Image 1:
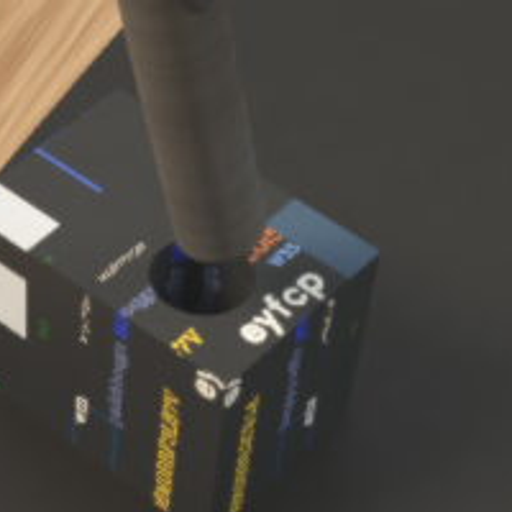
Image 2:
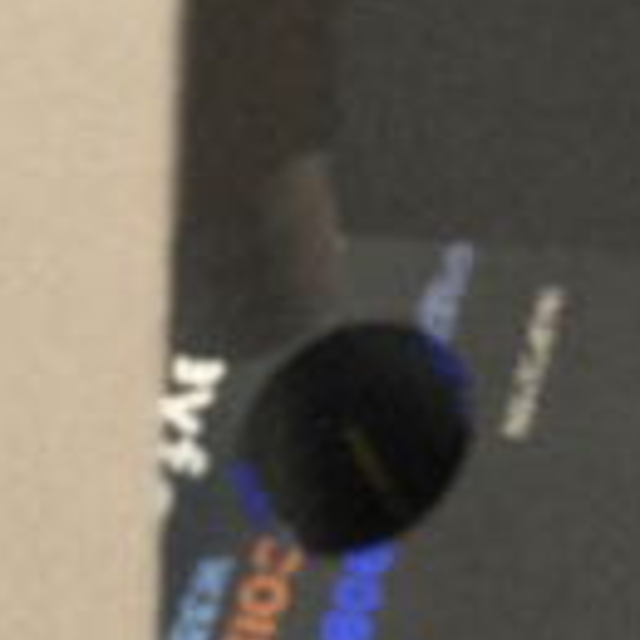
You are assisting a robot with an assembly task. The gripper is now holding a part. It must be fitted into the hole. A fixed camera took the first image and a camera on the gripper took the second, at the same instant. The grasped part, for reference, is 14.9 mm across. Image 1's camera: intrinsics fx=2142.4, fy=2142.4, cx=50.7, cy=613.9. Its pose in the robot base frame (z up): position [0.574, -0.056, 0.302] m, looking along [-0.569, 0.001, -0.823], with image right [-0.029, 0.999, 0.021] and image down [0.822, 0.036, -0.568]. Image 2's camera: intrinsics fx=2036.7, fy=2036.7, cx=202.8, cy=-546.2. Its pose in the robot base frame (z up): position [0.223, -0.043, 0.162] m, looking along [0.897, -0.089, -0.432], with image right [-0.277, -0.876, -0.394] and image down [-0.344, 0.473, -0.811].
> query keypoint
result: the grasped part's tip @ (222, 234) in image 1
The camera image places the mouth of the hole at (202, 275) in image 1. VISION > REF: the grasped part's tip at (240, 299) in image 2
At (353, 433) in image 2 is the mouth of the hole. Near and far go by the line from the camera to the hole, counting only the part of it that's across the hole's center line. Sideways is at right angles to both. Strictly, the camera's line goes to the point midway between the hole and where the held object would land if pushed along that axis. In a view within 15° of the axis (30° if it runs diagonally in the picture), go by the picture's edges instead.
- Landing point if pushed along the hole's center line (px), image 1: (215, 290)
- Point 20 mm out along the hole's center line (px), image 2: (242, 248)
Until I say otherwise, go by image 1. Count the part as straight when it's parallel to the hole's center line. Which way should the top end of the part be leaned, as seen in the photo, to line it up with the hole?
Right
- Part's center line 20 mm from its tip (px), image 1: (203, 147)
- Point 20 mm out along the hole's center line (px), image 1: (212, 187)
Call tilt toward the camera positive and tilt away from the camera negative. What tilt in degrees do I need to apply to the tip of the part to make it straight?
+4.3°
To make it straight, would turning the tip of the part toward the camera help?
Yes
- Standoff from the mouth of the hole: 12.9 mm
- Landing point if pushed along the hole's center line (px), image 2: (311, 414)
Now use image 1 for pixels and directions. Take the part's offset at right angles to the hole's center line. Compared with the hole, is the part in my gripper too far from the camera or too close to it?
It's too close to the camera.
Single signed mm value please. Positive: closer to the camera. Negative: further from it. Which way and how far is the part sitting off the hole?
2.9
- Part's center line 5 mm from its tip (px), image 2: (226, 242)
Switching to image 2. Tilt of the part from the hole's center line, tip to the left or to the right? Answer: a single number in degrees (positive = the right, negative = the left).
-13.6
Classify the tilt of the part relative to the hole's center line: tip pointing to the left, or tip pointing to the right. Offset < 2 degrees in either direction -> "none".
Left
